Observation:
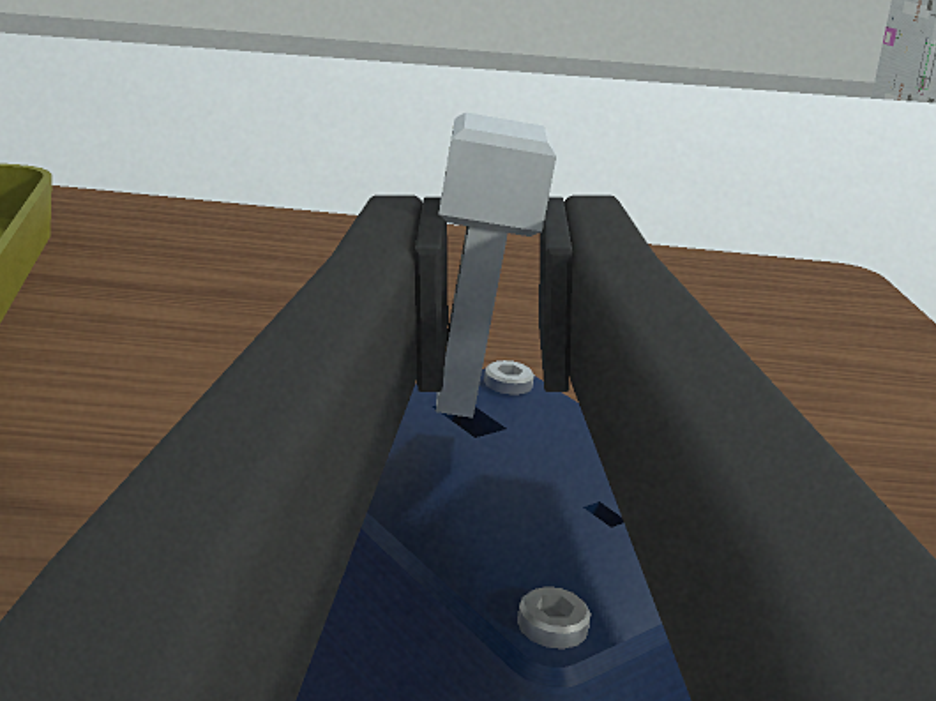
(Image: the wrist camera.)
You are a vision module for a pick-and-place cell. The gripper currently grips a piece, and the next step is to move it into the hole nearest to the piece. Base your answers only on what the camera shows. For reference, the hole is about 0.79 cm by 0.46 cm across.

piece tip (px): (455, 399)
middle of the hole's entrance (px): (469, 417)
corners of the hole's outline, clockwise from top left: (431, 406), (463, 398), (507, 429), (475, 438)
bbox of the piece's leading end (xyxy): [435, 382, 473, 417]
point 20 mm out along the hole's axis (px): (491, 247)
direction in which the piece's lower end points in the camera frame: [-0.18, 0.96, 0.22]
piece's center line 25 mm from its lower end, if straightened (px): (483, 172)
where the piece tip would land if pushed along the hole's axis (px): (450, 437)
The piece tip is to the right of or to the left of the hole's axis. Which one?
left
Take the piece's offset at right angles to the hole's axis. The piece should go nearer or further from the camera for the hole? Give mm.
Further, 5 mm.
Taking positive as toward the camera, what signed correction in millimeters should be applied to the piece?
-5 mm
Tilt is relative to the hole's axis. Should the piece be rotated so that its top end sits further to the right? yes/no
no
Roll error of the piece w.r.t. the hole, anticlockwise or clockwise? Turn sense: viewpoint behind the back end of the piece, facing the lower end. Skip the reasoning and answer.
clockwise
